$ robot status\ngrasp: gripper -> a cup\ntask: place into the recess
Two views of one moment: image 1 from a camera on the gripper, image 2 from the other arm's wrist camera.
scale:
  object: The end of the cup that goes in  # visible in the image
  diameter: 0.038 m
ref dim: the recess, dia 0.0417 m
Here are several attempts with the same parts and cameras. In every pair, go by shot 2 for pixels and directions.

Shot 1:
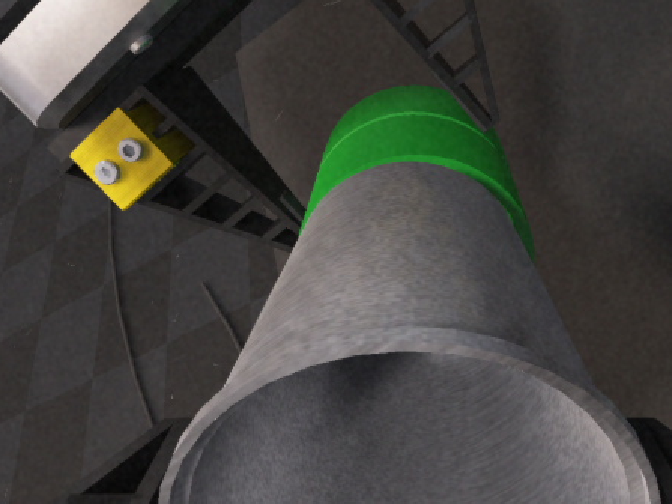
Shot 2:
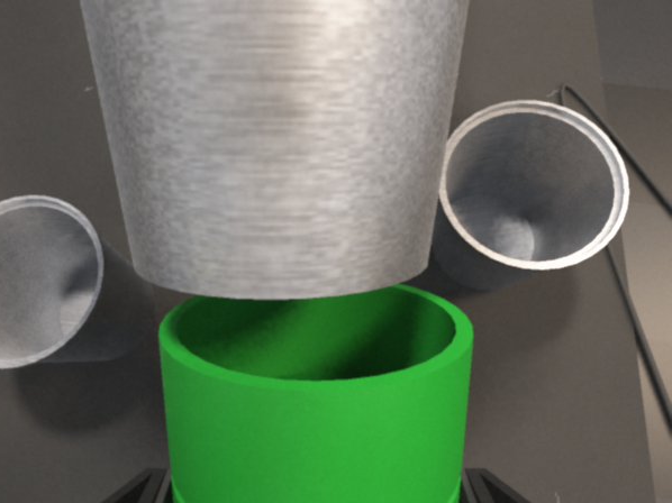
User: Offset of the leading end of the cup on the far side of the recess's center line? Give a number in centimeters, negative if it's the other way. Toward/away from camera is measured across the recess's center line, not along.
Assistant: -0.65
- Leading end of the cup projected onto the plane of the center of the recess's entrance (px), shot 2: (285, 332)

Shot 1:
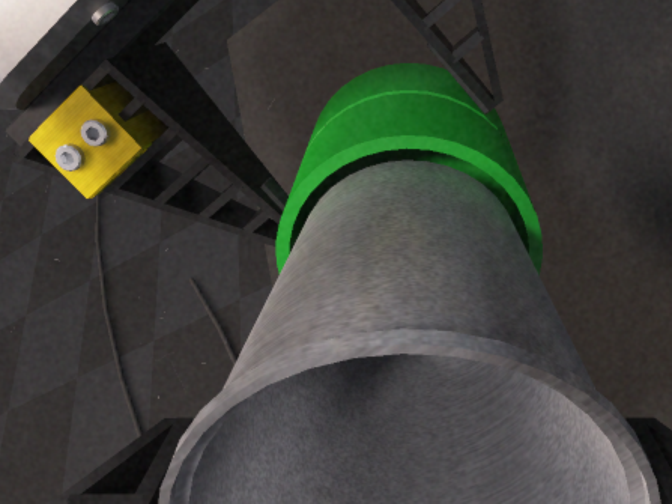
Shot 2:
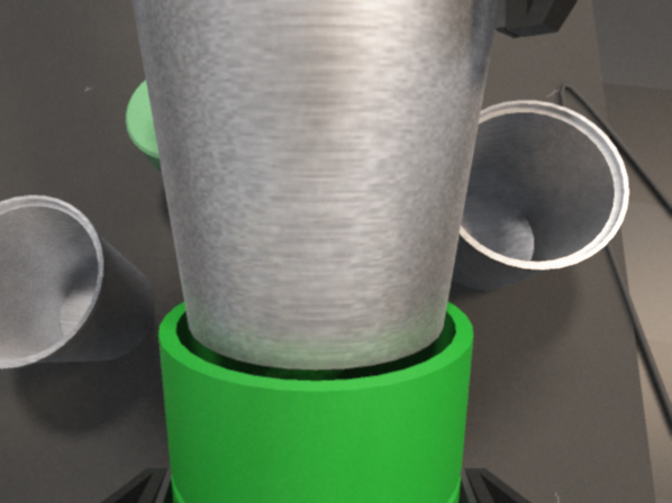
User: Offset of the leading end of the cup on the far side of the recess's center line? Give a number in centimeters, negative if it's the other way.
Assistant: 0.00
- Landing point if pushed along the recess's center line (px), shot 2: (316, 315)

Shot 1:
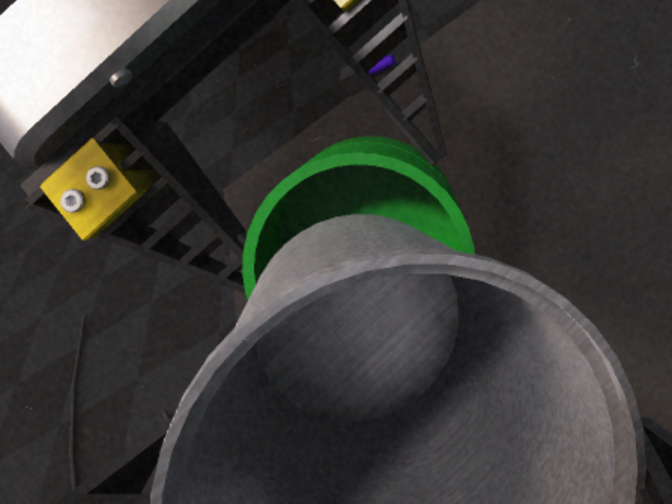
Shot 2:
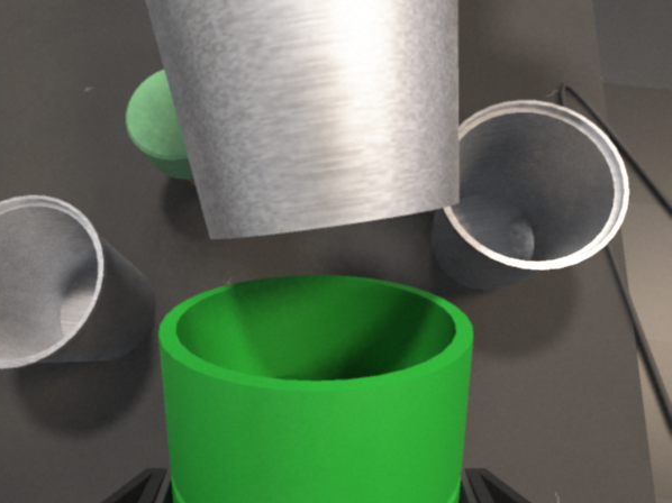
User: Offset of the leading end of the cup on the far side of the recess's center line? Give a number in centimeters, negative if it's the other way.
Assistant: 0.46
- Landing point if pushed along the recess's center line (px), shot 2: (332, 305)

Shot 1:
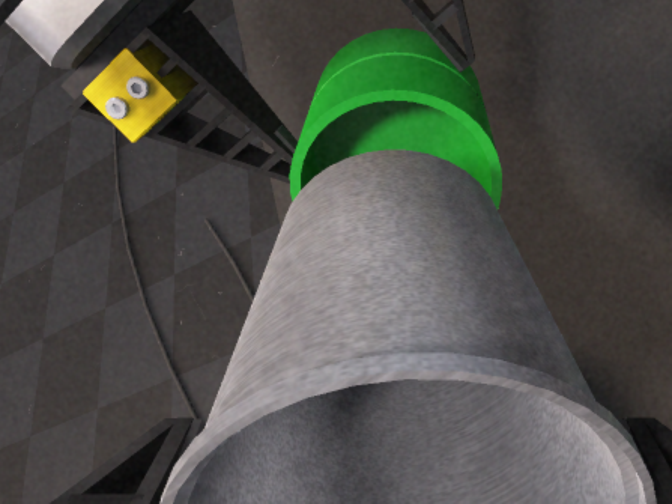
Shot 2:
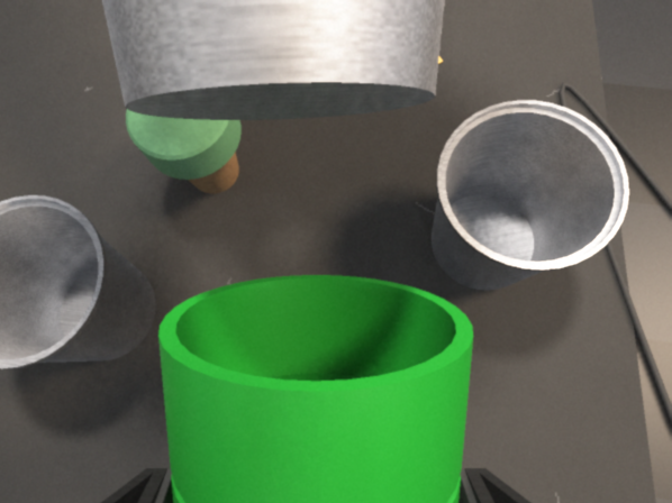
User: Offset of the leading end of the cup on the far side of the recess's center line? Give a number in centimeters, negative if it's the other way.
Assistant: -0.47
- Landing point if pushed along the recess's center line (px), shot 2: (286, 327)

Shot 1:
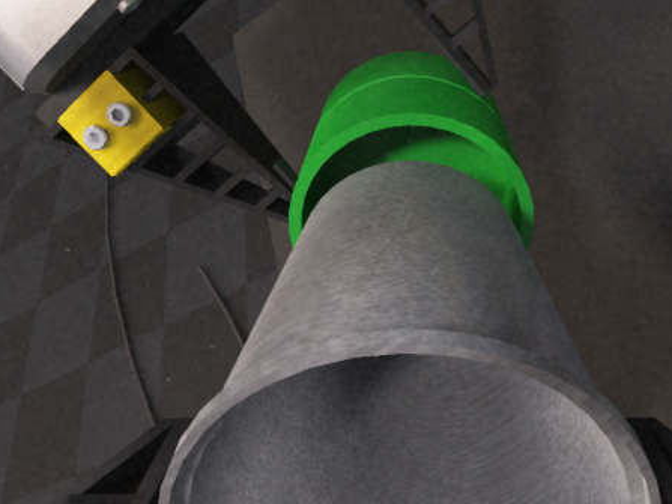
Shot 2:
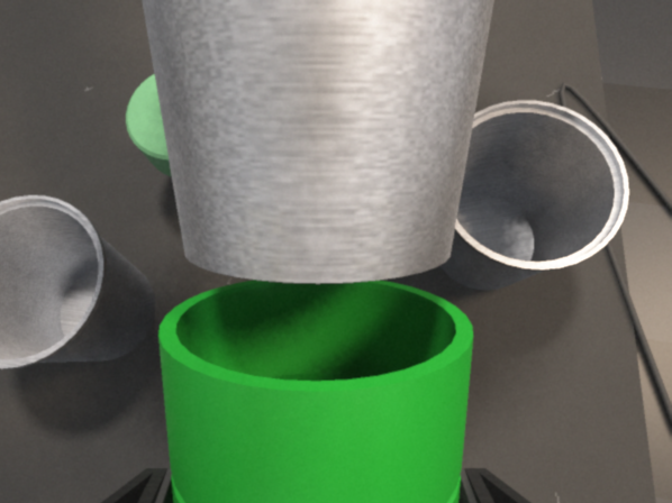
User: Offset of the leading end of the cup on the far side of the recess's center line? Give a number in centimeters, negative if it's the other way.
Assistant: -0.02
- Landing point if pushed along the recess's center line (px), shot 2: (317, 316)

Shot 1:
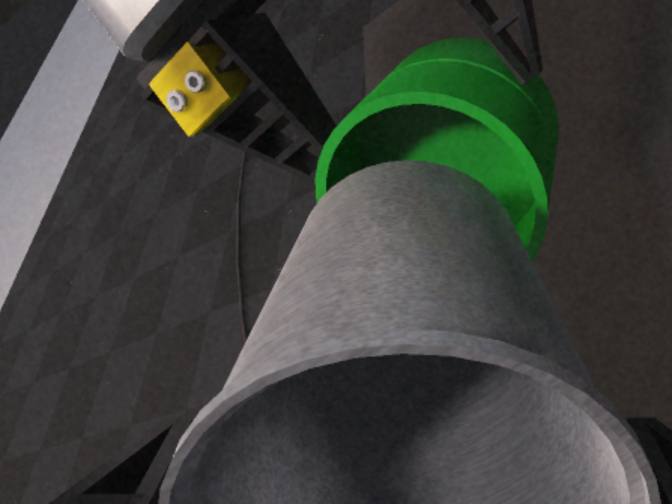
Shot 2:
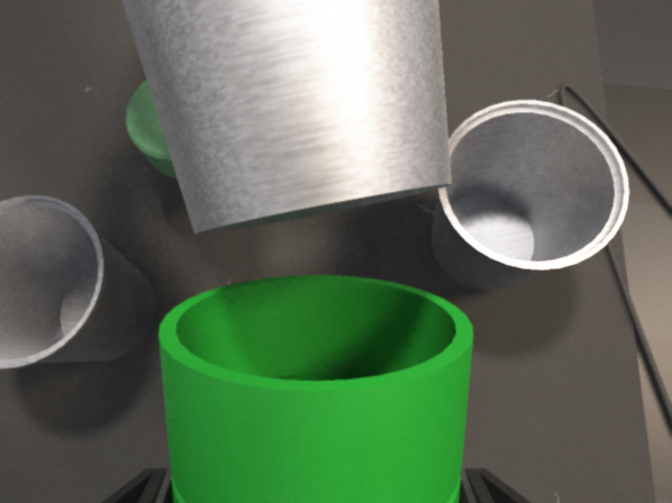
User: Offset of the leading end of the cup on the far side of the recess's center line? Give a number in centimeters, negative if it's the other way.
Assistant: 0.22
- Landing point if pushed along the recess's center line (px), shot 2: (321, 310)
